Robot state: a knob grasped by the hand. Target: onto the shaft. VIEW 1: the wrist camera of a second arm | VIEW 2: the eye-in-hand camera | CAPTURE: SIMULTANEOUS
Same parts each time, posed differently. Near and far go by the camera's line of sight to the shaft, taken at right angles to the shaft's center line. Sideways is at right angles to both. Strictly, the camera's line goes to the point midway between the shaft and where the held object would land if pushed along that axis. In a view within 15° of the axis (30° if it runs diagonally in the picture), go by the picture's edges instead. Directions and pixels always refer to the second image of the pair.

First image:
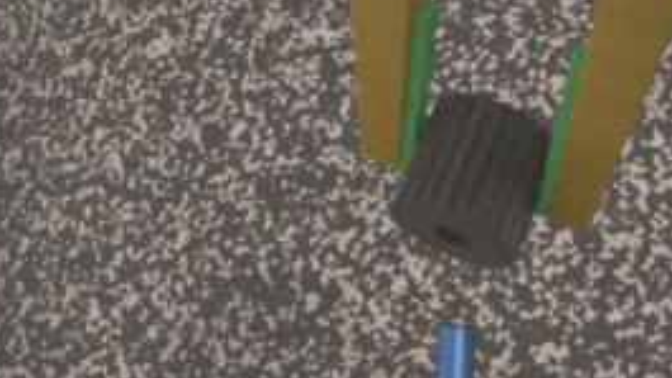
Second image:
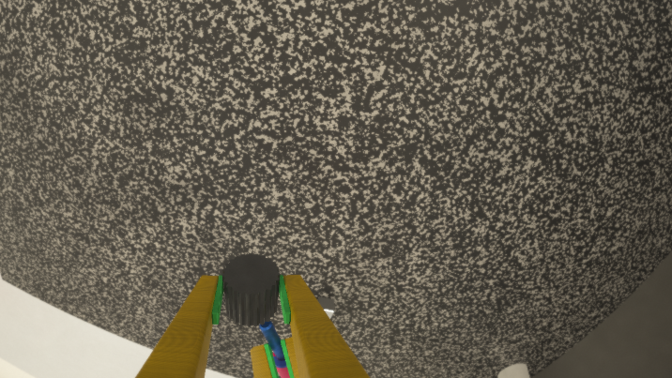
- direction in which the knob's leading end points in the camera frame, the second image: [0.00, 0.84, 0.55]

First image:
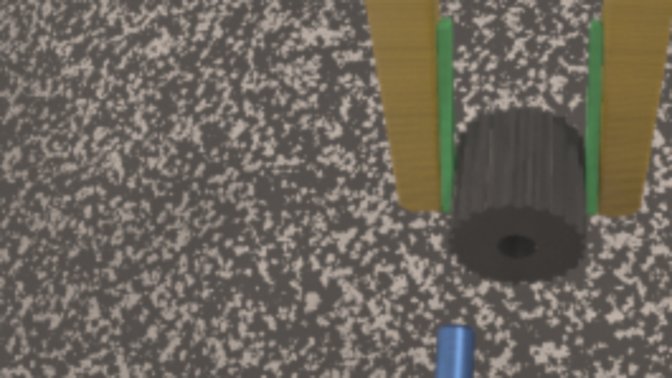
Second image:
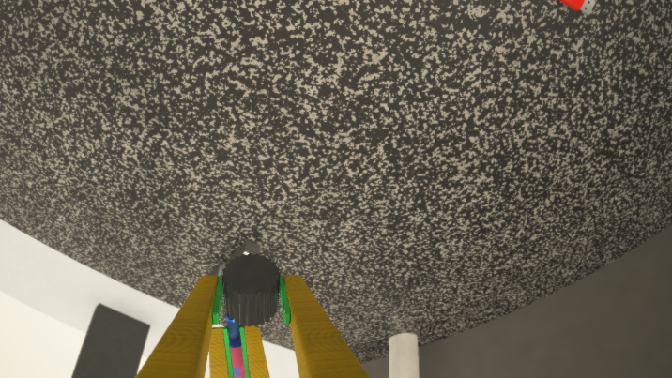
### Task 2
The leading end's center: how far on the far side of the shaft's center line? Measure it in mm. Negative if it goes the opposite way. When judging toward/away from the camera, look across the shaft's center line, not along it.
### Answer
-1
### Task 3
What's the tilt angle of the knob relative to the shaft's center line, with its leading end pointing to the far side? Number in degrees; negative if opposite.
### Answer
-16
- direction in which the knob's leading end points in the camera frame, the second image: [0.00, 0.84, 0.55]
